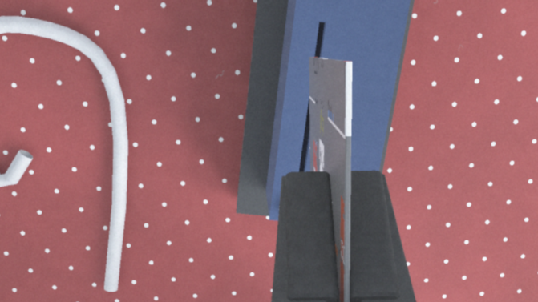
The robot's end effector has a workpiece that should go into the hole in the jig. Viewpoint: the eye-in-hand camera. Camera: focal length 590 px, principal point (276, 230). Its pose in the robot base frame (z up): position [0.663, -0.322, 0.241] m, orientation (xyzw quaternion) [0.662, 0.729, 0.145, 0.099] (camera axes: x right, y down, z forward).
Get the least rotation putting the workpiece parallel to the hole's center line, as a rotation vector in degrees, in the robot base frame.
[-3, 3, 0]
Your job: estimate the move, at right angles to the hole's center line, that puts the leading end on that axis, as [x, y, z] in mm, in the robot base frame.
[-9.0, 1.7, 0.0]
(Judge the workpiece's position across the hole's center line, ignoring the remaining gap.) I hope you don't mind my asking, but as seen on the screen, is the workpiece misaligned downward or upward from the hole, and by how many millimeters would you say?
Downward, 8.7 mm
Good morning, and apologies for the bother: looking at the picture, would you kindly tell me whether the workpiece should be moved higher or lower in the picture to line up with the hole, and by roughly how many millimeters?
Higher, by 8.7 mm
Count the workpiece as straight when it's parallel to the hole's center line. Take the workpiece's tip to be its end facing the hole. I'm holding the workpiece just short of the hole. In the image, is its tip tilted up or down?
Down
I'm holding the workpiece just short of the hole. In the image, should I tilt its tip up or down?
Up
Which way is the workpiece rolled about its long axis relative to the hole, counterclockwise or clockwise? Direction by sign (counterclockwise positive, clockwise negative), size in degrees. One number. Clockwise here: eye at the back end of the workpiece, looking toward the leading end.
8.3
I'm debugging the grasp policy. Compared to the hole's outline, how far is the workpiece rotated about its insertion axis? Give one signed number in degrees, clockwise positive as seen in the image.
-8.3°
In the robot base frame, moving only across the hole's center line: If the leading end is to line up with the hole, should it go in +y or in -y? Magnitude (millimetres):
1.7 mm +y
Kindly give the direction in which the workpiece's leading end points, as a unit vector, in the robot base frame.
[0.05, 0.04, -1.00]
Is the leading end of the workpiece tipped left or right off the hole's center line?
Right
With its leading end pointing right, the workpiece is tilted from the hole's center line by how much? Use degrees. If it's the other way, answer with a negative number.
2.2
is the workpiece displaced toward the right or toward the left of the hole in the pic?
toward the left
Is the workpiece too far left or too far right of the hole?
left
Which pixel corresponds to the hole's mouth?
(310, 106)
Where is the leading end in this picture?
(311, 151)
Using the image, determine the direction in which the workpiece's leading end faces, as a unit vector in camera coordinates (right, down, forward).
[-0.01, -0.29, 0.96]
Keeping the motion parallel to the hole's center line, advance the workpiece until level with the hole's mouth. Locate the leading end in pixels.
(302, 132)
